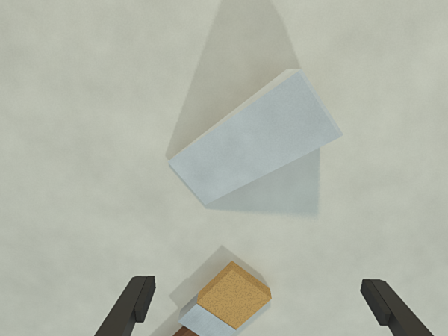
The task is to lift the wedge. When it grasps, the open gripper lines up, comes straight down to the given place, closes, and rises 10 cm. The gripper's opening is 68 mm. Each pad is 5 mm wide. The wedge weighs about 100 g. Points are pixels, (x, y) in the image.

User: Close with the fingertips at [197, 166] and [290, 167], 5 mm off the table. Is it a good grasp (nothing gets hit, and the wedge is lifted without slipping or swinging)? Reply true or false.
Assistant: false
